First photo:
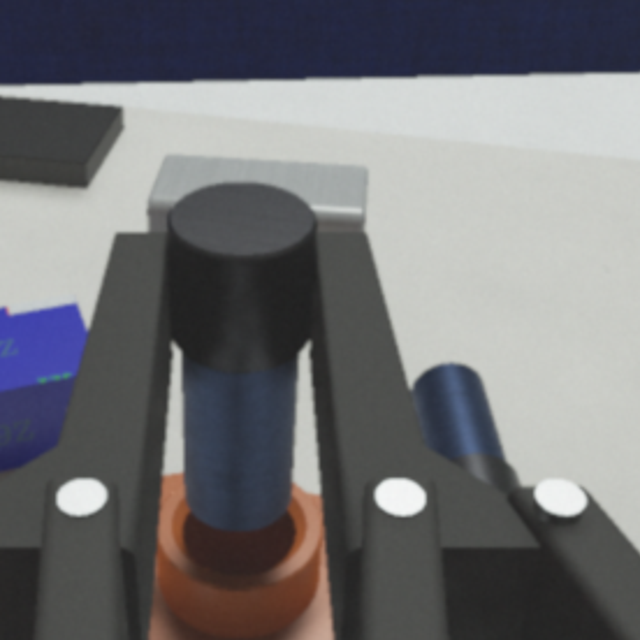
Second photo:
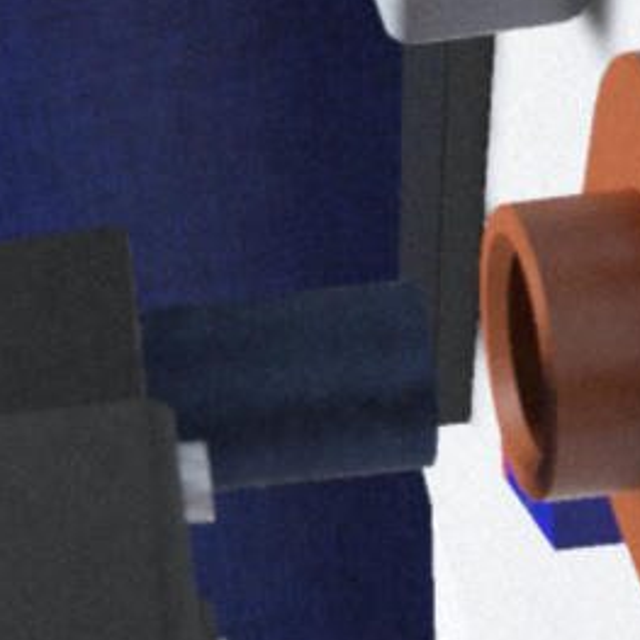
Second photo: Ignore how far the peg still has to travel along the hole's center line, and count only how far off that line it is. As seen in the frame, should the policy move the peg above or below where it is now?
Above
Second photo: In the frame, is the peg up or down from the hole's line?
It's down from the line in the frame.
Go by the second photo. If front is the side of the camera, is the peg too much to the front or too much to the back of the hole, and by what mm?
Too much to the front, 0.9 mm.
